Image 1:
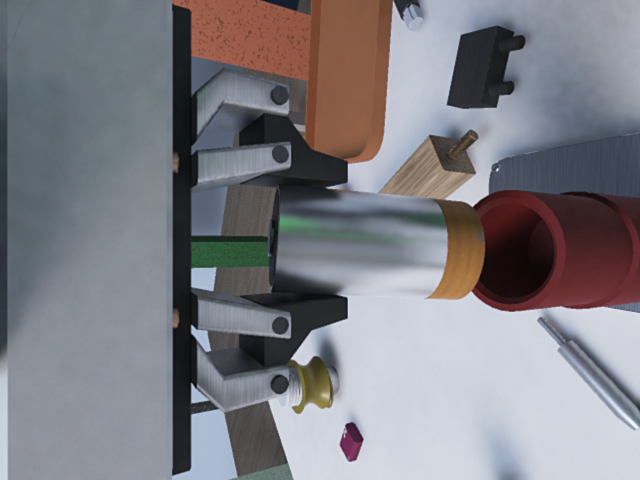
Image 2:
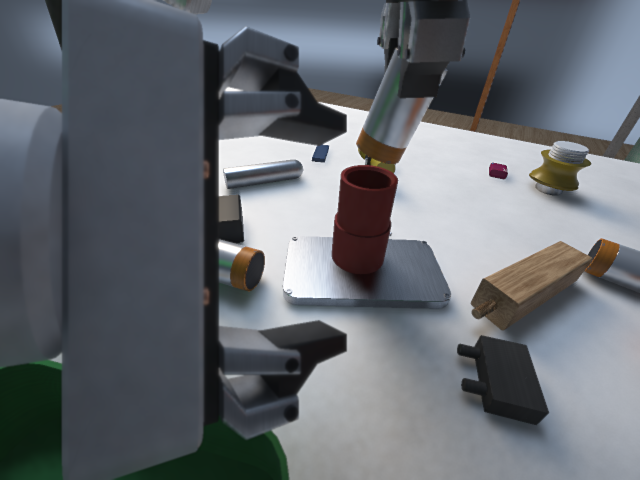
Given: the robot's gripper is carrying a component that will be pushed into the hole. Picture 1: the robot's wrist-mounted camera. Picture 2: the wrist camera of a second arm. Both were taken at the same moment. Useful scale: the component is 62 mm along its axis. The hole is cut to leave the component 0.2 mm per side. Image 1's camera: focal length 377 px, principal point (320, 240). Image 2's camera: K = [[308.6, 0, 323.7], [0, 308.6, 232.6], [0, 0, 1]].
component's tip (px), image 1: (455, 250)
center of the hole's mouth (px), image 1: (503, 250)
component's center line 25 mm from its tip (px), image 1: (384, 245)
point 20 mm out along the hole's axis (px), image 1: (462, 250)
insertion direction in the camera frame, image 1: [0.89, 0.01, 0.45]
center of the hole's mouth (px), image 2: (369, 176)
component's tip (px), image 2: (377, 151)
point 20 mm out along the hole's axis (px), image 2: (373, 150)
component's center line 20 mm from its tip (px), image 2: (390, 124)
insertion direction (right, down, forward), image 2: [-0.05, 0.80, 0.59]
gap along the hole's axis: 19.5 mm
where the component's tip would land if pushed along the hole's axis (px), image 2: (373, 177)
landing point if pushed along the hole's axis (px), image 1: (495, 250)
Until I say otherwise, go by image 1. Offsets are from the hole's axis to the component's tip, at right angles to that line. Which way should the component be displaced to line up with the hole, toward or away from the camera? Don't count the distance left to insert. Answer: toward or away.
toward
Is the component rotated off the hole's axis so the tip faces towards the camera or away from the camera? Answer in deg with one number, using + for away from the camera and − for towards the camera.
-16
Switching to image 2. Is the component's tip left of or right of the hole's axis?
right
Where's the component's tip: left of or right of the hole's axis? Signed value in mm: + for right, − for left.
3.3
